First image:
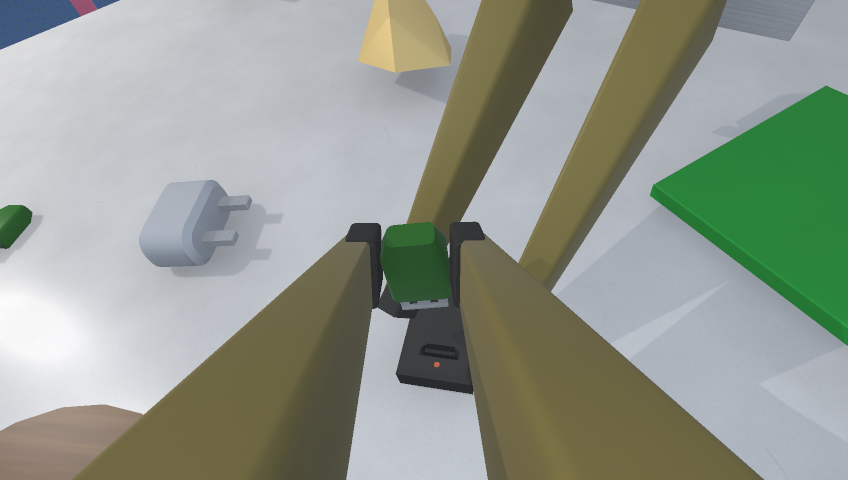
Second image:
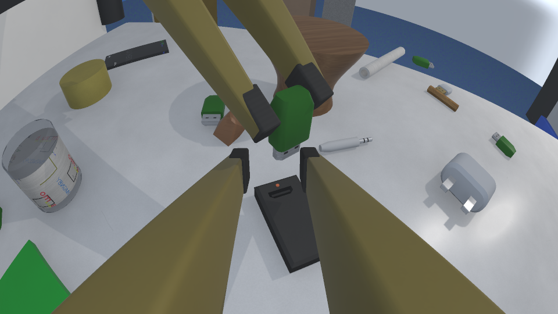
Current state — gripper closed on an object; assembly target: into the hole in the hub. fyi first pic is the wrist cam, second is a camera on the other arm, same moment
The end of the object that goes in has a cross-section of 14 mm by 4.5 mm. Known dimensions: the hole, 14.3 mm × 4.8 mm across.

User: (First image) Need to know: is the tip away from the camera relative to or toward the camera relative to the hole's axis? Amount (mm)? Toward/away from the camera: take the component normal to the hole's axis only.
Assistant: 1 mm away
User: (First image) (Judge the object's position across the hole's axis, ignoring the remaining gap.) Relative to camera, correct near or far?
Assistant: Near
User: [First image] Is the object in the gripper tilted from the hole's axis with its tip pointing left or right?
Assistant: Left
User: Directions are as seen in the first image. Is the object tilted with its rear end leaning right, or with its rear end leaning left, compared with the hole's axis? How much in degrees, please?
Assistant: 2° right
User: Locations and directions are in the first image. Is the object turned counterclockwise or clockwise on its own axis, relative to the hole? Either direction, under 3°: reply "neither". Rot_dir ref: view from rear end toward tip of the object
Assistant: Counterclockwise
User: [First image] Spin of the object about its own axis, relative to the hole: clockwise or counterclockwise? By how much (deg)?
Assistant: 13° counterclockwise
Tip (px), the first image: (425, 302)
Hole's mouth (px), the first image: (439, 351)
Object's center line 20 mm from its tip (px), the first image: (416, 265)
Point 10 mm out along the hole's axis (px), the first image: (435, 338)
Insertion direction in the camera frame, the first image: [0.16, 0.61, 0.77]
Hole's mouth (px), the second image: (281, 192)
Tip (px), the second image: (287, 153)
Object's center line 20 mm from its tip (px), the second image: (290, 120)
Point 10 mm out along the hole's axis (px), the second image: (282, 181)
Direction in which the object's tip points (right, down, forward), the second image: [-0.03, 0.66, 0.75]
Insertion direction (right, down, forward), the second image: [-0.07, 0.67, 0.74]
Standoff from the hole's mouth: 33 mm
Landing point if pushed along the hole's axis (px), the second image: (282, 193)
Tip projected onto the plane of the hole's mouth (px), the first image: (439, 349)
